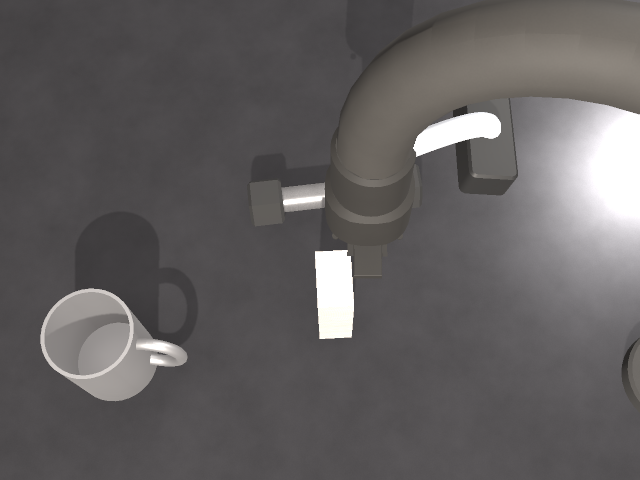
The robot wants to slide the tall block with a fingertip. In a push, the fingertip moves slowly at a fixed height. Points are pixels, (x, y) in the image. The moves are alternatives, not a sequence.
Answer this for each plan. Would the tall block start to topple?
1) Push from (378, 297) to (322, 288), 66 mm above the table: Yes
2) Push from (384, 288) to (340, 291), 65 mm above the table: Yes
